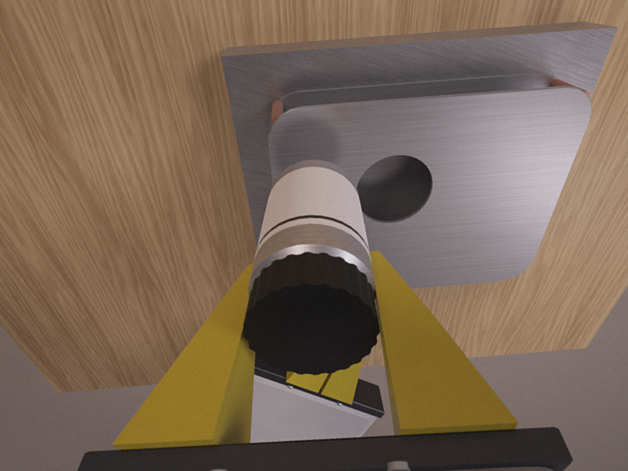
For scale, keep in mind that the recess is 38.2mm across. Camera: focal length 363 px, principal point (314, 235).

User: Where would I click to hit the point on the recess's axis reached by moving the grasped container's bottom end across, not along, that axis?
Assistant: (407, 217)
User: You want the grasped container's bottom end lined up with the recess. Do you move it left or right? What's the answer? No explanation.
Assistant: right
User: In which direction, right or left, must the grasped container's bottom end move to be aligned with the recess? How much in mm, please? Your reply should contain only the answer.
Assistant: 35.2 mm right
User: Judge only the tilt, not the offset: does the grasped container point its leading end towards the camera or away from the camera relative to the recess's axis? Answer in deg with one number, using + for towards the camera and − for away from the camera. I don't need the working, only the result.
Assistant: -3
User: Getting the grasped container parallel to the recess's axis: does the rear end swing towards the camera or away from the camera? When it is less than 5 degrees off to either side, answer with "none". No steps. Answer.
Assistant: none
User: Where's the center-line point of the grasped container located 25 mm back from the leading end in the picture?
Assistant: (313, 232)
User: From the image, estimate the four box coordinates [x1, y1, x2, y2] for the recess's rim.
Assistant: [356, 155, 432, 223]
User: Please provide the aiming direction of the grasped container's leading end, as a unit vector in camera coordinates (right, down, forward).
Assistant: [0.01, -0.57, 0.82]
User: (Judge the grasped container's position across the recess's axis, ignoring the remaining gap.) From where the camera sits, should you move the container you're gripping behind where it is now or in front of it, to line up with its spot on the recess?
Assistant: Behind
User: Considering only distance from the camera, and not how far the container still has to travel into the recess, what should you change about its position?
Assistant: Move it farther from the camera
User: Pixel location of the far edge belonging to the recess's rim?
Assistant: (401, 220)
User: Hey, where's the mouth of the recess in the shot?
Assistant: (394, 191)
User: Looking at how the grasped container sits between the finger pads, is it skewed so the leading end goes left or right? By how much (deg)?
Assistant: 1 degree left
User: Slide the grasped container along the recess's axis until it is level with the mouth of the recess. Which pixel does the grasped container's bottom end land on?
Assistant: (310, 173)
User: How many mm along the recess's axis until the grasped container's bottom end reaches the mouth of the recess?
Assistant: 23.4 mm
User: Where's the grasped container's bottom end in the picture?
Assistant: (314, 199)
